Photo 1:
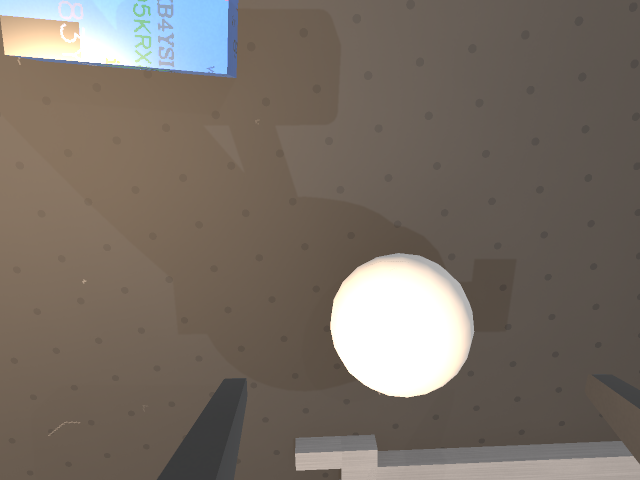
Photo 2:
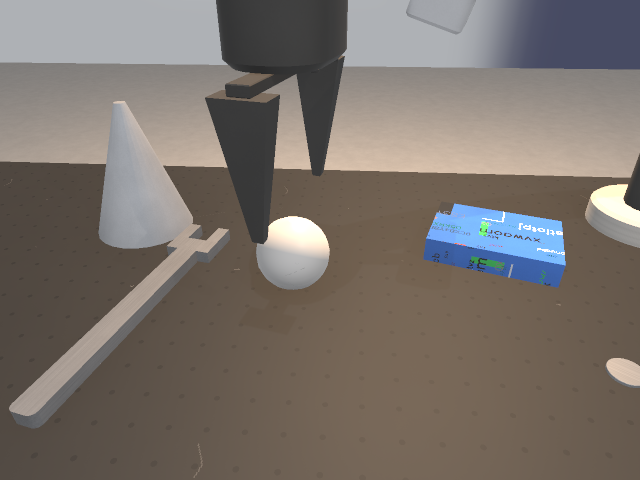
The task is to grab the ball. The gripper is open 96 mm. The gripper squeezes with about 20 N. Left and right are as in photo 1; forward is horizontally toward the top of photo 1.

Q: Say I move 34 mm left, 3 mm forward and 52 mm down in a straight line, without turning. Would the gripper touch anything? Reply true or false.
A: true
